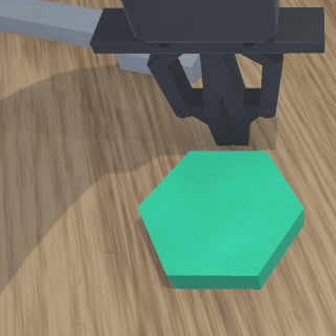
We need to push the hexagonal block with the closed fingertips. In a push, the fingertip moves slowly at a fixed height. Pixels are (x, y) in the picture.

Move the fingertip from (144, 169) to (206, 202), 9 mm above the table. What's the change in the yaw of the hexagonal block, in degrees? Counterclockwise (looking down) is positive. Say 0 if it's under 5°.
0
